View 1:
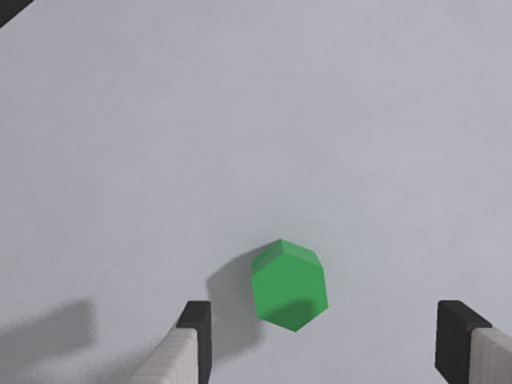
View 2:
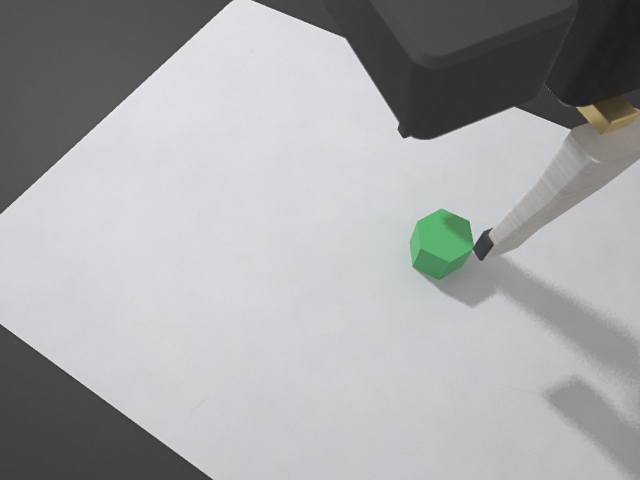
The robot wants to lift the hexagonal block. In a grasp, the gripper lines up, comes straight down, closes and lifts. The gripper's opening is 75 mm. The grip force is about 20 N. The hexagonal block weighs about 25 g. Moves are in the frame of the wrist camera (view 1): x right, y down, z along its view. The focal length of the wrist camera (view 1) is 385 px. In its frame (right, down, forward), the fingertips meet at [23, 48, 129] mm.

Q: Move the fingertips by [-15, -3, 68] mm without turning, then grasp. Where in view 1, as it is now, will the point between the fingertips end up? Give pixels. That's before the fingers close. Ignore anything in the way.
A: [270, 279]

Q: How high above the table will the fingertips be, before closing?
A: 8 mm

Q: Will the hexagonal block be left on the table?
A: No

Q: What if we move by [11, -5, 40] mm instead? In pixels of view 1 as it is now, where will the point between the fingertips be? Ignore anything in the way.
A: [331, 290]

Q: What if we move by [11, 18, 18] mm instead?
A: [343, 364]
